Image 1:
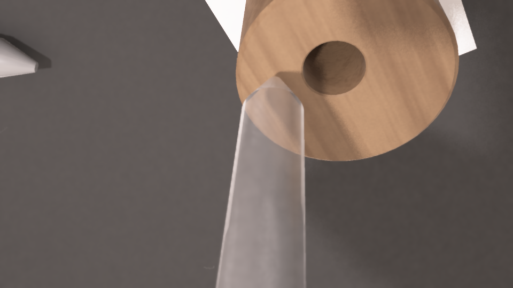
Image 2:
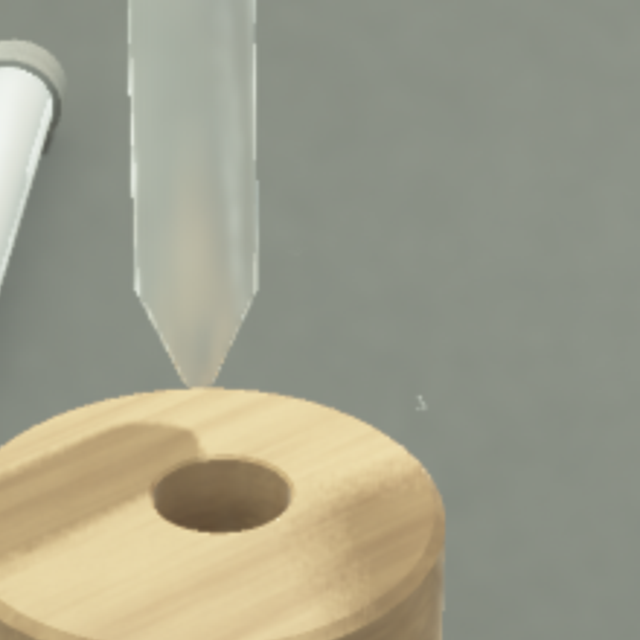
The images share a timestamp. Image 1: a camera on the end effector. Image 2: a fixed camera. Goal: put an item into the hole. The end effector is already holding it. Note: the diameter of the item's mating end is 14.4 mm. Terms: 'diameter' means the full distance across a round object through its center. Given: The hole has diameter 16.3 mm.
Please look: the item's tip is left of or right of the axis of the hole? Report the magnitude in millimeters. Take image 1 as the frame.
left, 15 mm
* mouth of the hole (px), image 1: [334, 69]
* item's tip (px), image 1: [274, 82]
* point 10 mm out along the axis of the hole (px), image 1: [336, 91]
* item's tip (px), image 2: [198, 380]
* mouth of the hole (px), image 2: [221, 493]
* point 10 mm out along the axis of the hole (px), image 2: [221, 420]
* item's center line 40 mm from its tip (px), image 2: [192, 82]
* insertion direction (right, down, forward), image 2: [-0.06, 0.89, 0.44]
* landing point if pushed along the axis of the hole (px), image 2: [199, 426]
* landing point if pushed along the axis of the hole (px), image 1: [275, 68]
